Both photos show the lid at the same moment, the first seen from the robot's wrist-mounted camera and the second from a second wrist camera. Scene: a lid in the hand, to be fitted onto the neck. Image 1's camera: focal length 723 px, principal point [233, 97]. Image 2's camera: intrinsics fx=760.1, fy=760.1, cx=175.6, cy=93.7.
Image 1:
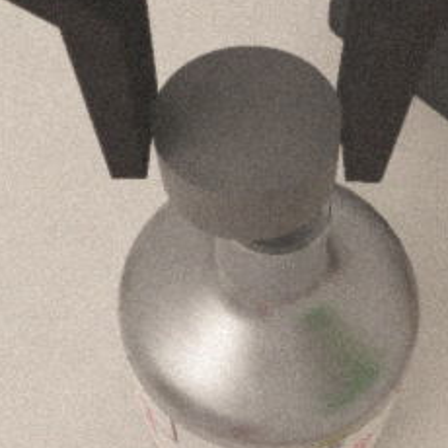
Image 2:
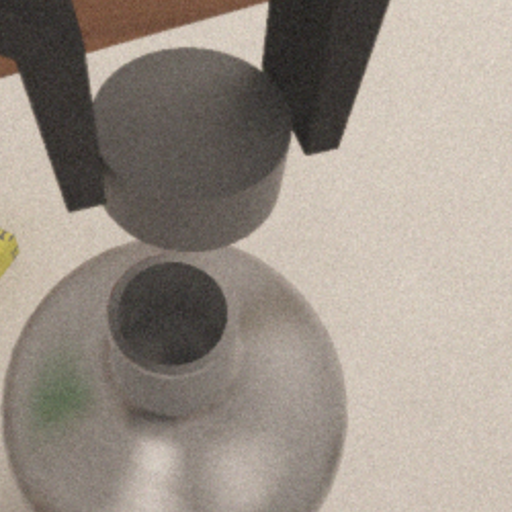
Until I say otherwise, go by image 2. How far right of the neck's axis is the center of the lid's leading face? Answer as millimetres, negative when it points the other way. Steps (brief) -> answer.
Lower end at [187, 172], neck at [172, 311]
Gap along the axis ≈ 25.1 mm
Pushed straight on, it lands at [186, 257]
Its miss has a component of 14.3 px right
Scale that way ≈ 6.01 px/mm
Offset = 14.3 / 6.01 = 2.4 mm
So: 2.4
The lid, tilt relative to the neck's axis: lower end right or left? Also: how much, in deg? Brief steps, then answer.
Lower end at [187, 172]
10 mm back along its center line: [190, 127]
If it were straight, that would be at [188, 129]
The difference has a component of 2.3 px right
At about 7.36 px/mm, that's 2.3 / 7.36 = 0.3 mm
Its rear end leans asin(0.3 / 10) = 2° that way, so its lower end points left
So: left, 2 deg
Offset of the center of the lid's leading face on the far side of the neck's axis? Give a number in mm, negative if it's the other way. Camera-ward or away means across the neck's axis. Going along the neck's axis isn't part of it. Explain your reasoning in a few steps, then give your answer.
Image 2: lower end at [187, 172], neck at [172, 311]
Image 1: lower end at [248, 163], neck at [273, 205]
Let g be the gap along the axis, d the offset away from image 2's camera, and s the offset to the right in image 2
s ≈ 2.4 mm
In image 2 it looks 19.4 mm out along the axis: 0.42 g + 0.91 d - 0.02 s = 19.4
In image 1 it looks 6.1 mm out along the axis: 0.55 g - 0.82 d + 0.17 s = 6.1
Solving: g = 25.0 mm, d = 9.8 mm
So: 9.8
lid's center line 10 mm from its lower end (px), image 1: [246, 124]
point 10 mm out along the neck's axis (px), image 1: [275, 174]
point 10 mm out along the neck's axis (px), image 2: [172, 282]
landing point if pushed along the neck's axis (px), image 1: [247, 246]
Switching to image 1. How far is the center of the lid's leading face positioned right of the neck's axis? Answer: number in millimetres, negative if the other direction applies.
-4.6
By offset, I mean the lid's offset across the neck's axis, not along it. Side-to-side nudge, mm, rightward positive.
4.6 mm
